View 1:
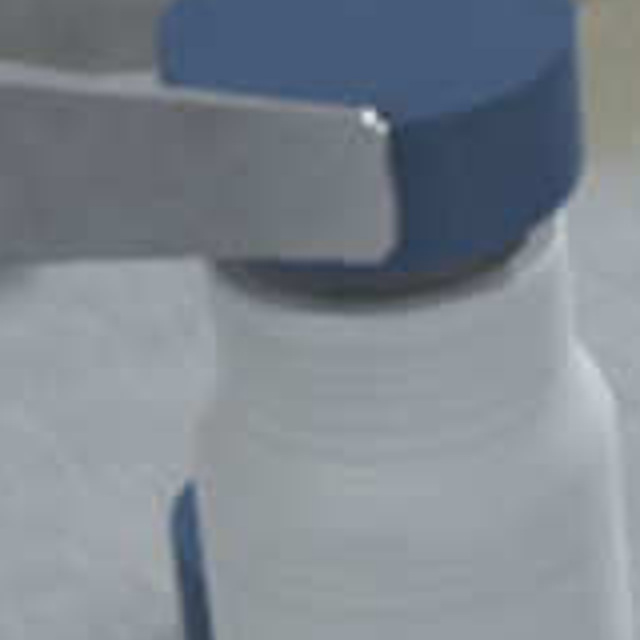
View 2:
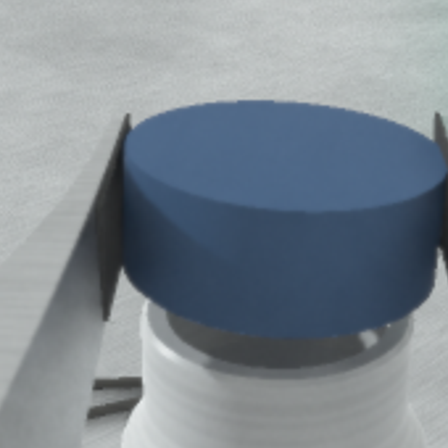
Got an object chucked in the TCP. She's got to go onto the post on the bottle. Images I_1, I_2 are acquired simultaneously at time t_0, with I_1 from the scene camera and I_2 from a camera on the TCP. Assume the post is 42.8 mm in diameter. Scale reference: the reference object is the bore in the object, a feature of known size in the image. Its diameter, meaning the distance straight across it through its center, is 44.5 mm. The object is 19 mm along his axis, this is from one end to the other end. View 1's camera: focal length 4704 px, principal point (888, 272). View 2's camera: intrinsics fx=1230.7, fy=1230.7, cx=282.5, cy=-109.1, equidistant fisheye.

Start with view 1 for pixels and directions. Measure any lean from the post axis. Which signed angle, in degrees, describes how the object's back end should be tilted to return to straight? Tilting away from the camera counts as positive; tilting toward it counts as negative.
+3°

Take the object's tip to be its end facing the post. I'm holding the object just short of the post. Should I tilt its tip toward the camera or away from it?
Toward the camera.

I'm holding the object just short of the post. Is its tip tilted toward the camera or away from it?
Away from the camera.
